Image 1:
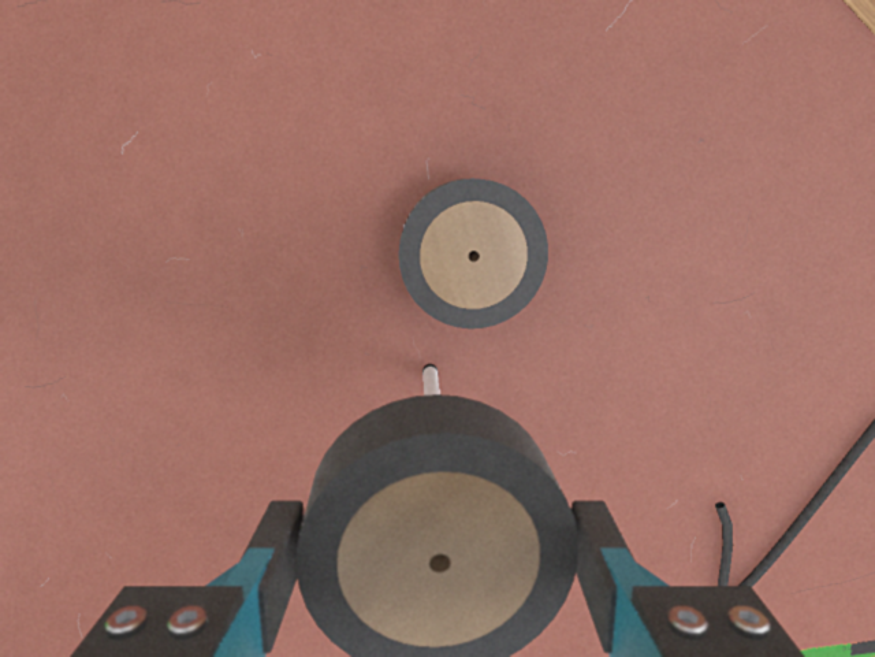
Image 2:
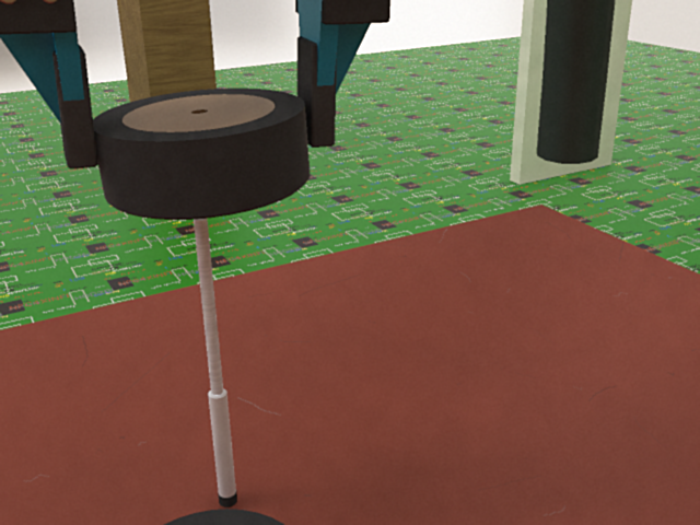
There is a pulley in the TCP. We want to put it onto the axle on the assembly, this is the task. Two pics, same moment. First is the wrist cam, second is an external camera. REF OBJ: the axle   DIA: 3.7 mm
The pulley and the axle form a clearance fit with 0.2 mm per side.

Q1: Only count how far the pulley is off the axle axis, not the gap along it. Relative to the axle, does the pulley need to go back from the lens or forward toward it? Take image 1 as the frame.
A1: Back from the lens, 7 mm.
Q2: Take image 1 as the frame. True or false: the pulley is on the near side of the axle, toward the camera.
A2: True
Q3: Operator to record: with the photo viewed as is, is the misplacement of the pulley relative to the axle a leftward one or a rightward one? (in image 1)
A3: Leftward
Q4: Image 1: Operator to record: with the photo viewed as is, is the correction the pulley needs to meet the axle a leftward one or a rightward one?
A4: Rightward
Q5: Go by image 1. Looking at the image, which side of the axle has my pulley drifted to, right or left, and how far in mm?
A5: Left, 2 mm
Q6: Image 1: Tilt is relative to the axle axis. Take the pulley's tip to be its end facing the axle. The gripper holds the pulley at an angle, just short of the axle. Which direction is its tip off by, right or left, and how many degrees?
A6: Left, 2 degrees
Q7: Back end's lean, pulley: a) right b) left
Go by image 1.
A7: a
